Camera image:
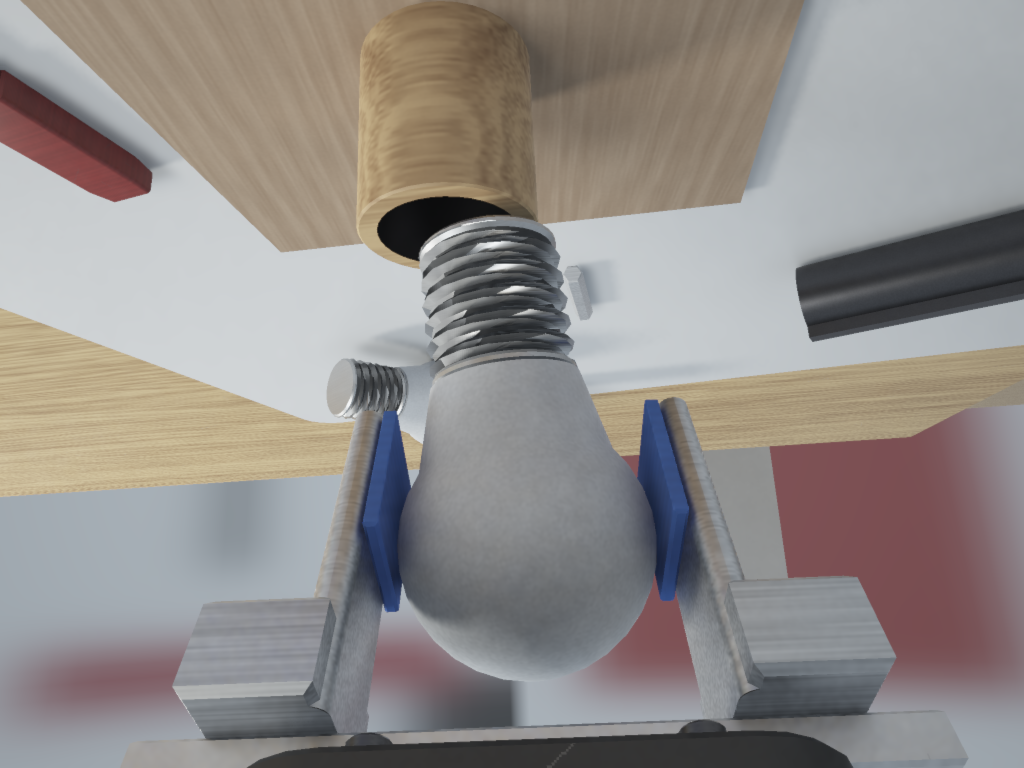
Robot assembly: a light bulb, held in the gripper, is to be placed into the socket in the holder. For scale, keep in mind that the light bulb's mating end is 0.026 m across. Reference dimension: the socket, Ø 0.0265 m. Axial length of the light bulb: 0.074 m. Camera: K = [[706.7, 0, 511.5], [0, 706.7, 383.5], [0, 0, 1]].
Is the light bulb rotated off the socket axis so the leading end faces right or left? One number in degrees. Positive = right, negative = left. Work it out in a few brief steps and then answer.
Leading end at (487, 248)
50 mm back along its center line: (524, 523)
If it were straight, that would be at (496, 526)
The difference has a component of 27.8 px right
At about 6.11 px/mm, that's 27.8 / 6.11 = 4.5 mm
Its tail end leans asin(4.5 / 50) = 5° that way, so its leading end points left
=> -5
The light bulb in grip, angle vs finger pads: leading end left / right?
left
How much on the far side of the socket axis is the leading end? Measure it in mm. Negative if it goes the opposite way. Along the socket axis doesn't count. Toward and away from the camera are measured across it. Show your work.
Leading end at (487, 248), socket at (448, 233)
Gap along the axis ≈ 4.3 mm
Pushed straight in, it lands at (486, 227)
Its miss has a component of 5.9 px to the near side
Scale that way ≈ 2.61 px/mm
Offset = 5.9 / 2.61 = 2.3 mm
=> -2.3
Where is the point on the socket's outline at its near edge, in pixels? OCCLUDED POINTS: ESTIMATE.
(445, 196)
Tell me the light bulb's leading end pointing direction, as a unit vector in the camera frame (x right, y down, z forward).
[-0.13, -0.95, 0.27]
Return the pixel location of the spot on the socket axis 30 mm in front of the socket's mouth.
(451, 388)
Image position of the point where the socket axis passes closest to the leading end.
(449, 254)
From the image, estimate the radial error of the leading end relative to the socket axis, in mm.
7.4 mm
